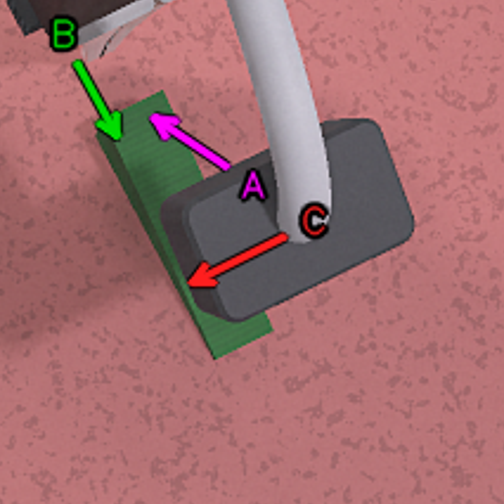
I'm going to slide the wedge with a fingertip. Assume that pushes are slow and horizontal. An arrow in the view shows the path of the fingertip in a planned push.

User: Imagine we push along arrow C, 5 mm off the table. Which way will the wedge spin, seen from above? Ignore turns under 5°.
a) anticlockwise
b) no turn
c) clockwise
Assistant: c

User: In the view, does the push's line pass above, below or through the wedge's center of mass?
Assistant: Below it

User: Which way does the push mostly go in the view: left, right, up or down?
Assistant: left

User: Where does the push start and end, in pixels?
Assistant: From (283, 237) to (192, 282)
